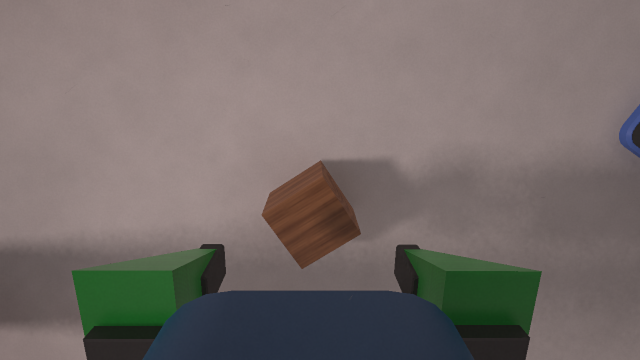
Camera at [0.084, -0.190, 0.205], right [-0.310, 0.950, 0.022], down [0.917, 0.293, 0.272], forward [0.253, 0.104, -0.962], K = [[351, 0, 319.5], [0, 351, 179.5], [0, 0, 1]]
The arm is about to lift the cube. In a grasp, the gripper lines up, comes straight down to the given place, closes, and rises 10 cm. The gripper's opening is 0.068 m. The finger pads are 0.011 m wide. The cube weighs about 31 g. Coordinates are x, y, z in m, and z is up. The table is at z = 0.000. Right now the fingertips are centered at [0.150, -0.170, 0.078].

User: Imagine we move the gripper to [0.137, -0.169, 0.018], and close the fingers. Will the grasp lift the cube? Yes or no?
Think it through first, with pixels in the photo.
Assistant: Open fingertips: [257, 186] and [379, 187]
Their height above the table: 0.018 m
Way in: clear.
The fingers overlap it by 0.019 m from their tips.
Width at the pads: 0.042 m
Once gripped, the pads press on it about 20° from head-on.
Weight: about 31 g
Center of mass: [311, 211], 0.015 m horizontally from the middle of where it's gripped
The pads can hold that.
Answer: Yes
